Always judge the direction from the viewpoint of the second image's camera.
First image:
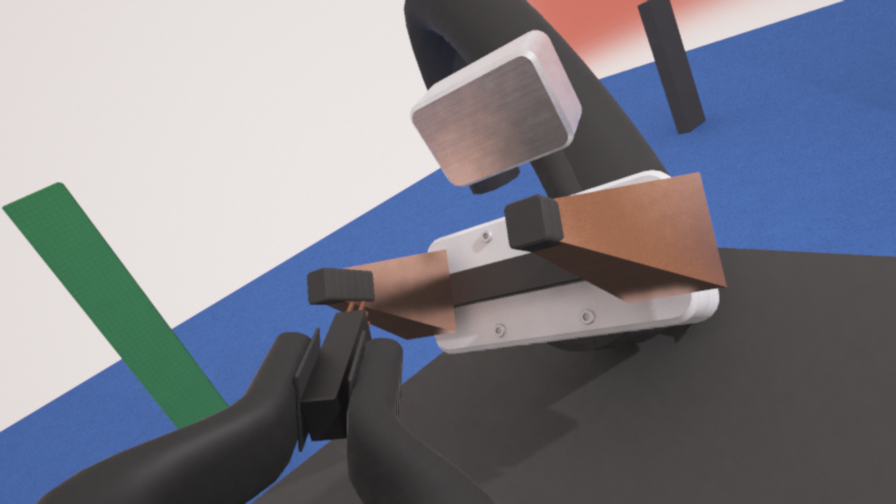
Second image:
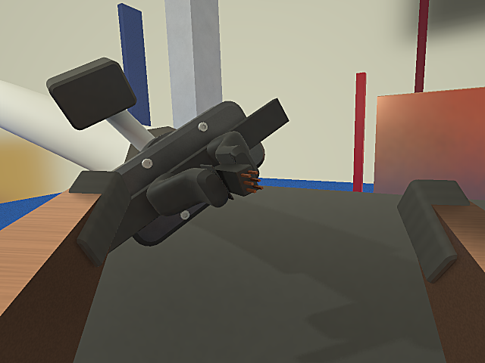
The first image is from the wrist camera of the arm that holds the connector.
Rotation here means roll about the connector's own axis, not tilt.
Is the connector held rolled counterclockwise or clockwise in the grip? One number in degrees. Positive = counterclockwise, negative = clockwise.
-12
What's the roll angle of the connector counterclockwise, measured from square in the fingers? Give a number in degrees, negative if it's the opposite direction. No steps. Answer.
-12
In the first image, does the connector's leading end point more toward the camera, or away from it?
away
